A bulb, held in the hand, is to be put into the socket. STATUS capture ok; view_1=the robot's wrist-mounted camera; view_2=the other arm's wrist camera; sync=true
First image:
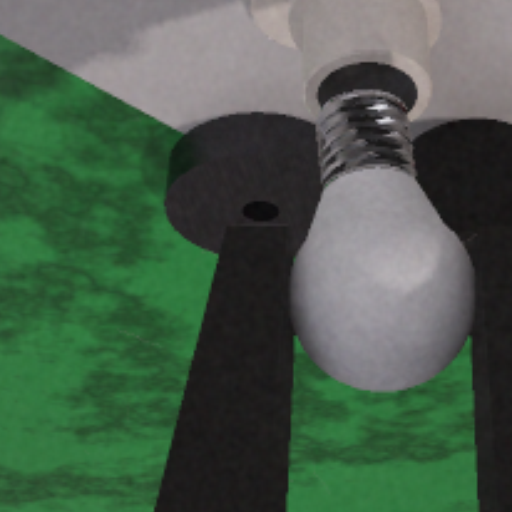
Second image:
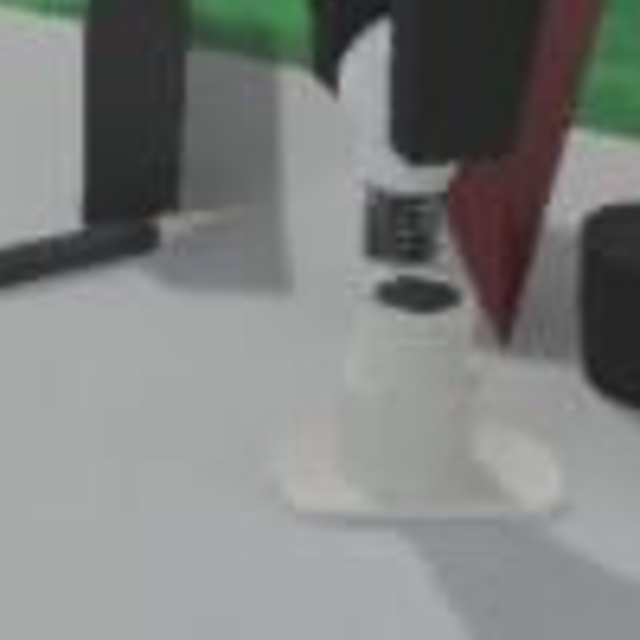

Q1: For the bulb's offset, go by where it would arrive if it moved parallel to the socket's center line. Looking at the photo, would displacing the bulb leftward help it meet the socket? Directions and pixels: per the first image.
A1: No
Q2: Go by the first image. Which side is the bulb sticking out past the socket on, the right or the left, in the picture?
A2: left
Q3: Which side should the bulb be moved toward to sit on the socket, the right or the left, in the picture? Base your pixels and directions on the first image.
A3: right
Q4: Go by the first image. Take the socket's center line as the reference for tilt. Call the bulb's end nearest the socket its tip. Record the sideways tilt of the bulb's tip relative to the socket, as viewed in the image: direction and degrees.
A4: Left, 4.3°
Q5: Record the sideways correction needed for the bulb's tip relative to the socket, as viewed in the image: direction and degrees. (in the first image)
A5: Right, 4.3°
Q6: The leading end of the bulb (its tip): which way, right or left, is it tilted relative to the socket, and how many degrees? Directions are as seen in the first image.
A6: Left, 4.3°
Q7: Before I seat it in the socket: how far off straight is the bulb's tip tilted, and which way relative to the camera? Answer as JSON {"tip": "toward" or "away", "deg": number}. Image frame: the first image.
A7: {"tip": "toward", "deg": 3.0}
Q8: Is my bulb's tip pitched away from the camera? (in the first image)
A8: No.
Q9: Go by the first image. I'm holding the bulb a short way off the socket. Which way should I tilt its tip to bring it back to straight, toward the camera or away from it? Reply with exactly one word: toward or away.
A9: away
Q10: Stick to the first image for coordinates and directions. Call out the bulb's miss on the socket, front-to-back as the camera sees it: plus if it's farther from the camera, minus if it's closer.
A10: -4 mm
